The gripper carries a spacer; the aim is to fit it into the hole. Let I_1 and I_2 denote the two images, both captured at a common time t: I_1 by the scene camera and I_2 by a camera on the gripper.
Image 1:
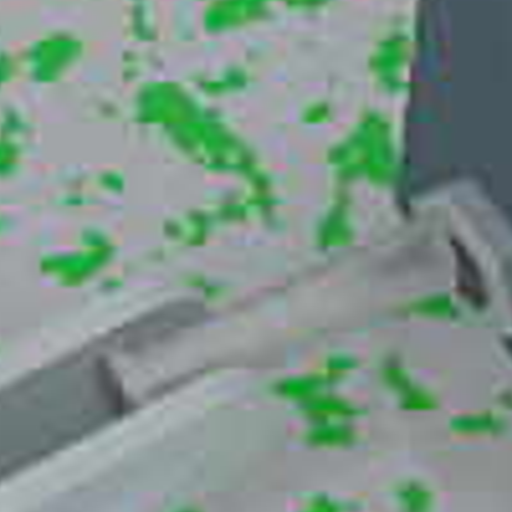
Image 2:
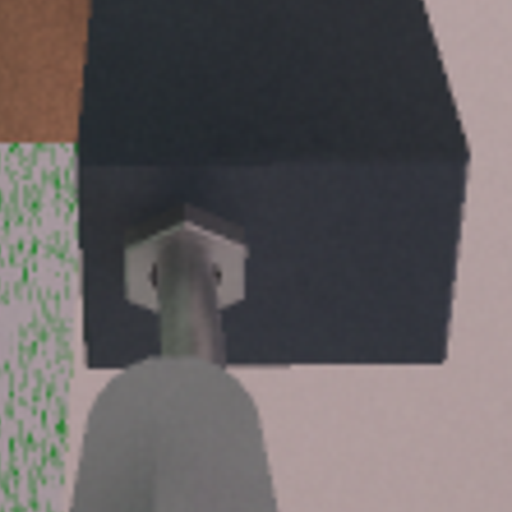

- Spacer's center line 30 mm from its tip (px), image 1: (150, 382)
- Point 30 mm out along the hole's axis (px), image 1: (186, 433)
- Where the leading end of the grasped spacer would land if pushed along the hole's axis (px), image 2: (184, 259)
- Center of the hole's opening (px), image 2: (185, 276)
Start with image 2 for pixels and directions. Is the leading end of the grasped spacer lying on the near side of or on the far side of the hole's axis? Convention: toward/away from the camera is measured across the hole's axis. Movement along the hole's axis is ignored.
Near side
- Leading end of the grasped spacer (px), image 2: (184, 263)
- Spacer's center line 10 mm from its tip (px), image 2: (190, 328)
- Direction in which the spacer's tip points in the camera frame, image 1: [0.87, -0.41, 0.27]
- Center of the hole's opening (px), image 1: (461, 270)
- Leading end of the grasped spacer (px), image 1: (439, 251)
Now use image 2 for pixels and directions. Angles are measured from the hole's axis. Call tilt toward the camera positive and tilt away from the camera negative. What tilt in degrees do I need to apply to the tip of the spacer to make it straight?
+4.9°
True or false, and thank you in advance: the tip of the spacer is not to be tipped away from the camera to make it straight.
True
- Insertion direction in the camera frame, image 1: [0.83, -0.50, 0.25]
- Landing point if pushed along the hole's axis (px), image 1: (444, 248)
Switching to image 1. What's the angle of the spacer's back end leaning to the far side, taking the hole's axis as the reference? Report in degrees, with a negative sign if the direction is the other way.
-1.2
